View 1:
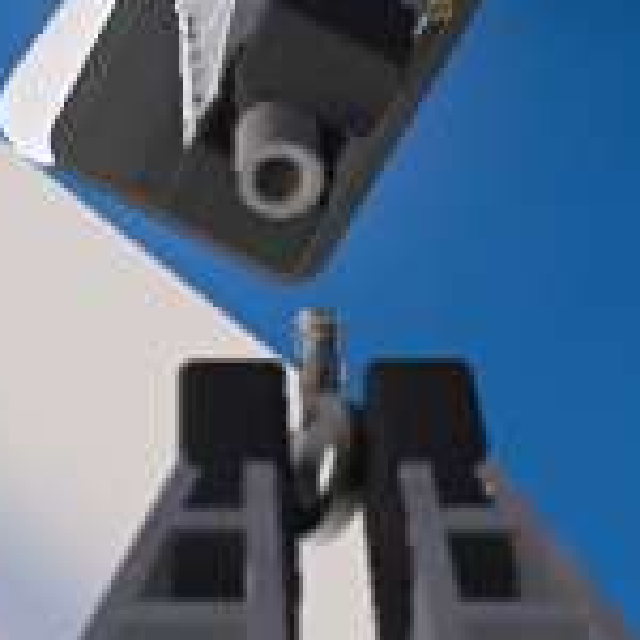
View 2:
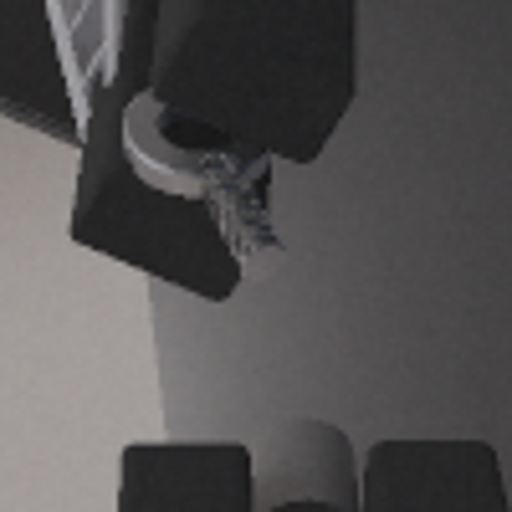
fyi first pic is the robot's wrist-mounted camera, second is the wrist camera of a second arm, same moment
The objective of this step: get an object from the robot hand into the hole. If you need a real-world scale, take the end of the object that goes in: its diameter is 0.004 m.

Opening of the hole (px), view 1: [280, 180]
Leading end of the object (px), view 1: [317, 320]
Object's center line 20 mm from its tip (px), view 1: [328, 513]
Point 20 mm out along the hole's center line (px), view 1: [287, 289]
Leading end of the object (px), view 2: [263, 262]
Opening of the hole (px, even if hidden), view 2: [300, 459]
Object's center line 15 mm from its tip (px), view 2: [200, 139]
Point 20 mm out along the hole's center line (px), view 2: [288, 297]
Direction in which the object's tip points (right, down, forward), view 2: [0.32, 0.68, -0.66]
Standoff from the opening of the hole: 19.1 mm
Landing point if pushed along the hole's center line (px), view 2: [272, 417]
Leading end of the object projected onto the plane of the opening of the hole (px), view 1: [308, 214]

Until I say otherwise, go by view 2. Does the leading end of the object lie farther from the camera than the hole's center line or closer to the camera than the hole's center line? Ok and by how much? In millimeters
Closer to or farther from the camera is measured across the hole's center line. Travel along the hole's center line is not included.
Closer, 4.3 mm

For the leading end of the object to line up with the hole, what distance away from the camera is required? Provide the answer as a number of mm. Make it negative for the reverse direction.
4.3

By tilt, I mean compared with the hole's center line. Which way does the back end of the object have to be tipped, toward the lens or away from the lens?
Away from the lens

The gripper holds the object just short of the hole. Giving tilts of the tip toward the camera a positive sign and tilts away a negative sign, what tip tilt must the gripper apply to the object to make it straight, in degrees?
+11°

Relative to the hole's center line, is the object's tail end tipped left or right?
Left

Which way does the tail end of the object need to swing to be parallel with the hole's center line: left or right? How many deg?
Right, 18°
